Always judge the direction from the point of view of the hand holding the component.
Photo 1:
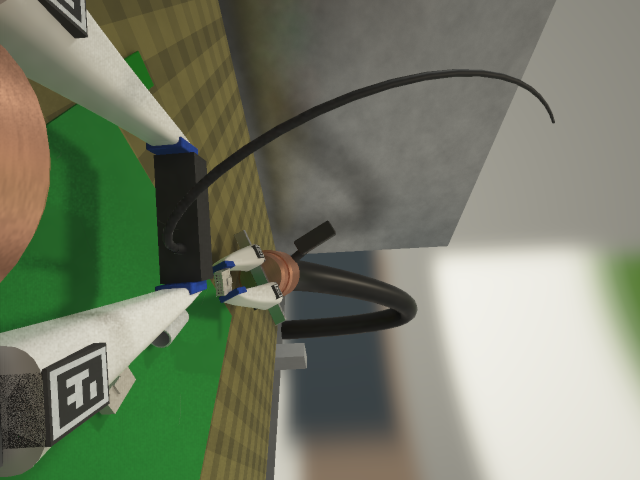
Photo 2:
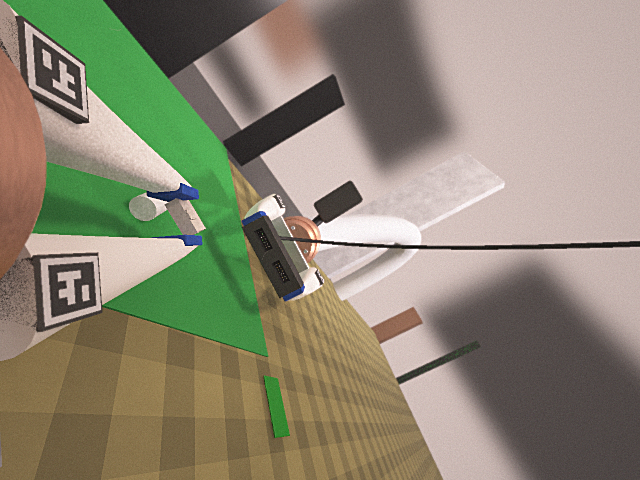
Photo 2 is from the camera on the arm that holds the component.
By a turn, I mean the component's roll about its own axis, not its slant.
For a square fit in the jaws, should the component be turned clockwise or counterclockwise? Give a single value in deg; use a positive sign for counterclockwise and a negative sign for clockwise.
-23
